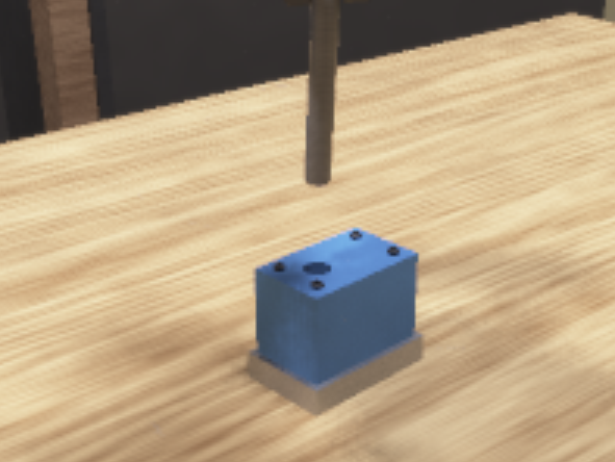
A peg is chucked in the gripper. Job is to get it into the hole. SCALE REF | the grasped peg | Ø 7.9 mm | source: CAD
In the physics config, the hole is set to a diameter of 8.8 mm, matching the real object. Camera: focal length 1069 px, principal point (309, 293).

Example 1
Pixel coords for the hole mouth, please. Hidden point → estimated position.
(317, 268)
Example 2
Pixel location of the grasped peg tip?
(317, 183)
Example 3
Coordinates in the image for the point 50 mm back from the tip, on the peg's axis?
(325, 11)
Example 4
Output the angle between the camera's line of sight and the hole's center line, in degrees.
64°
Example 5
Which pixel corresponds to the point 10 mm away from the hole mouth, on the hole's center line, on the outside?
(317, 238)
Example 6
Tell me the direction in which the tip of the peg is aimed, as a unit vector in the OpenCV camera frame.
[-0.04, 0.90, 0.44]
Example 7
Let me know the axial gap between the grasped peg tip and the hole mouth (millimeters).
28 mm
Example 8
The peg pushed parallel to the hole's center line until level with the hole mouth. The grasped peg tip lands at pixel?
(317, 266)
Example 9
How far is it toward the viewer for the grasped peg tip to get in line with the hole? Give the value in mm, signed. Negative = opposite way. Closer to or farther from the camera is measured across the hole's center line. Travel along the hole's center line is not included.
+1
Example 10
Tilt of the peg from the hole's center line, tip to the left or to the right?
Left
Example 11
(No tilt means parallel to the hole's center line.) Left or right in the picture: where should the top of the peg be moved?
Left
